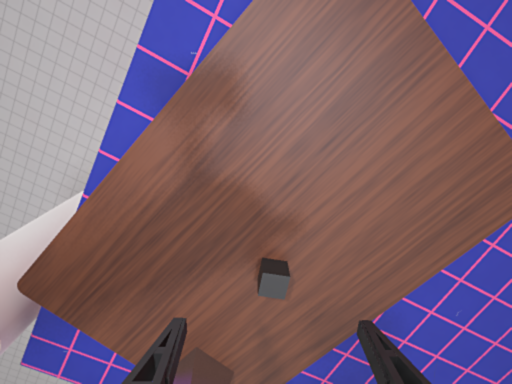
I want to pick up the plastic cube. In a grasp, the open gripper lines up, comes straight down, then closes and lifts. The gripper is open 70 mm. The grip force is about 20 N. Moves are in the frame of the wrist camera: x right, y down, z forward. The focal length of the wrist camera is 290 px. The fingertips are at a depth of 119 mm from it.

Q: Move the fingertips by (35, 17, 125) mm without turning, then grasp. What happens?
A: A finger hits the plastic cube on the way in.

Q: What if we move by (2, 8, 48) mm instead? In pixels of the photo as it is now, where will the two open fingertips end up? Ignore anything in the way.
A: (209, 301) and (331, 303)

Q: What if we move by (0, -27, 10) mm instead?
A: (192, 252) and (349, 255)
